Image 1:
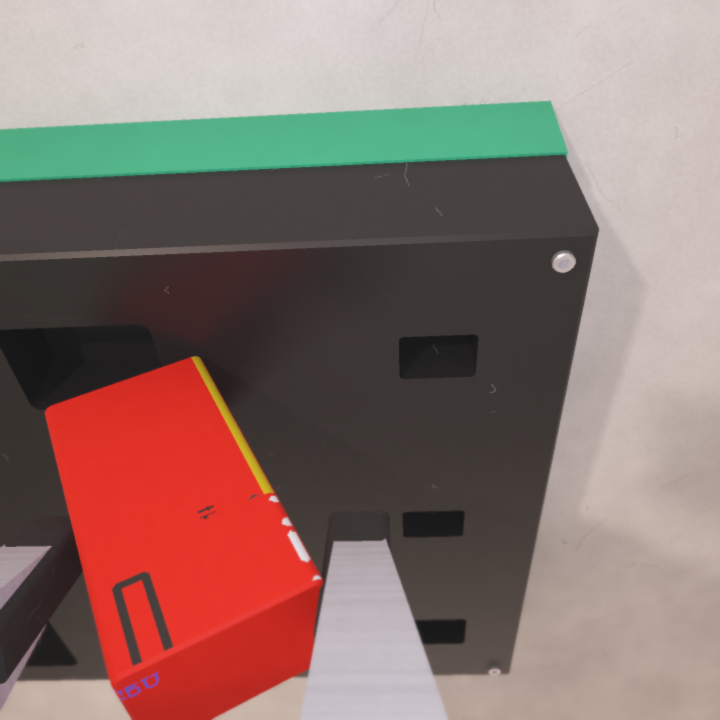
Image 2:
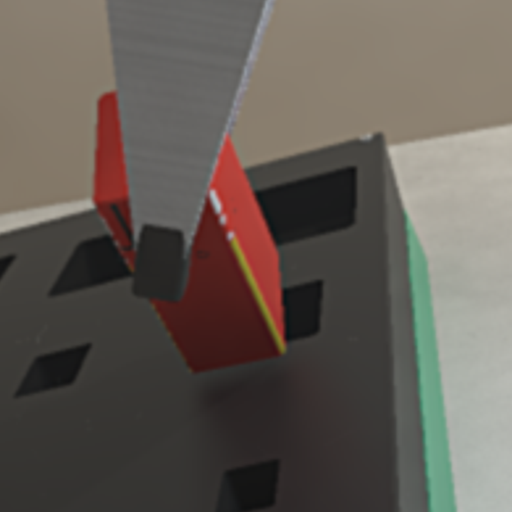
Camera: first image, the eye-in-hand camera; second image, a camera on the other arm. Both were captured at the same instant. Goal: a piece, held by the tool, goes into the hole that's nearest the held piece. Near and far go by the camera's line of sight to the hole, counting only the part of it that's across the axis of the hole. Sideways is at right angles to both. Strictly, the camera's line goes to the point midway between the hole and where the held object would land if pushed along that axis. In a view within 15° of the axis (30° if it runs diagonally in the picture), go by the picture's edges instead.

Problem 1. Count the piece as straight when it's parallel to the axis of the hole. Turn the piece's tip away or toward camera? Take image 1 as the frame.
toward
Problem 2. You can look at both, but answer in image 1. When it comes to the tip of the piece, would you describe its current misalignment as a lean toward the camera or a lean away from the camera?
Away
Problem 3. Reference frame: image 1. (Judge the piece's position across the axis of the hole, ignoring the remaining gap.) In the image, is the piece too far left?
No
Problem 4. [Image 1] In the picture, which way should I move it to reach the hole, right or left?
left
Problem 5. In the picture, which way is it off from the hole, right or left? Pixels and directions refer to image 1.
right
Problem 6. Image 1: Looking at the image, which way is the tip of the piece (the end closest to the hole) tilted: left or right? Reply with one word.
left
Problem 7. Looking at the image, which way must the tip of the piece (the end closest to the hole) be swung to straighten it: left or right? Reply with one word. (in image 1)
right
